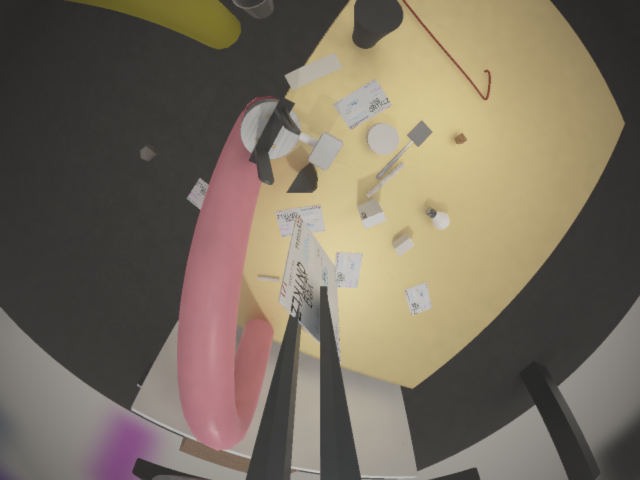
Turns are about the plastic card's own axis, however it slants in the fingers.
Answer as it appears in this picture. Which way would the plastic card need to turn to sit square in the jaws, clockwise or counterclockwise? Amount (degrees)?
clockwise, 30.7°
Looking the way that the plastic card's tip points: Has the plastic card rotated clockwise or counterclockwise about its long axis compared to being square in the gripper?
counterclockwise
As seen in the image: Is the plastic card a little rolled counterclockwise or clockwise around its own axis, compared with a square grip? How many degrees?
counterclockwise, 30.7°
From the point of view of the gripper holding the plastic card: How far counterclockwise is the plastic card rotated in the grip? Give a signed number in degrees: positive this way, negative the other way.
30.7
